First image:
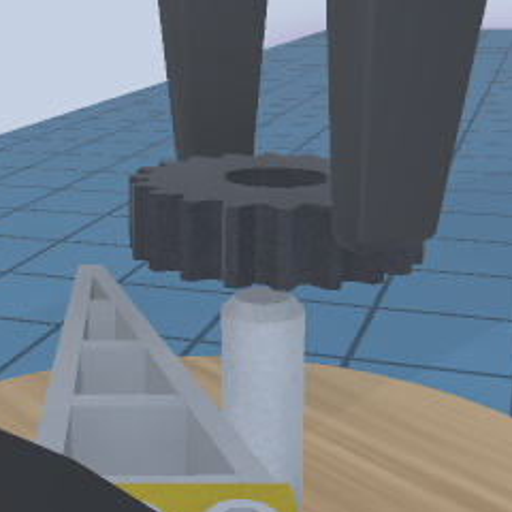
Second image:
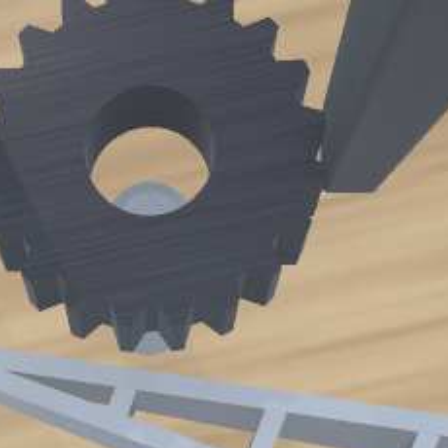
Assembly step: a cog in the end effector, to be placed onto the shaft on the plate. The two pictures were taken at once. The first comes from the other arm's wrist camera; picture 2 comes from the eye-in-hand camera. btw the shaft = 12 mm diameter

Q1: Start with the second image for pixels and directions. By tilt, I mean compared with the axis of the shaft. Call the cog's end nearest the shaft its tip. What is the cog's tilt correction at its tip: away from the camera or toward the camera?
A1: The tip needs 2° away from the camera.
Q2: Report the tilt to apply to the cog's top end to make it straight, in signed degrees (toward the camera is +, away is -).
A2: +2°
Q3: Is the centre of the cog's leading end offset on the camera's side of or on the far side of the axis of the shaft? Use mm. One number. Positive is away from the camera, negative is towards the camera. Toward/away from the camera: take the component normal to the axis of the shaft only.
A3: 1.9
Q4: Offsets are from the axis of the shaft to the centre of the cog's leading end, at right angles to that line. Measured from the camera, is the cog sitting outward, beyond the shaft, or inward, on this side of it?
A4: Outward
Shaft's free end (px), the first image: (262, 295)
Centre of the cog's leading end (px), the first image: (274, 248)
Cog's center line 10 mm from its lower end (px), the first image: (276, 179)
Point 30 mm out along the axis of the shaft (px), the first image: (263, 85)
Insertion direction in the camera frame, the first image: [0.03, 0.97, 0.26]
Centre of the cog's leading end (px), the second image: (150, 187)
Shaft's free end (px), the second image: (149, 222)
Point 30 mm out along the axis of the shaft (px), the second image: (150, 119)
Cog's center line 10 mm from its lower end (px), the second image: (149, 151)
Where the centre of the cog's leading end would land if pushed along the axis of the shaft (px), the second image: (149, 208)
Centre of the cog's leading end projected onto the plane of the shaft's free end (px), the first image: (274, 293)
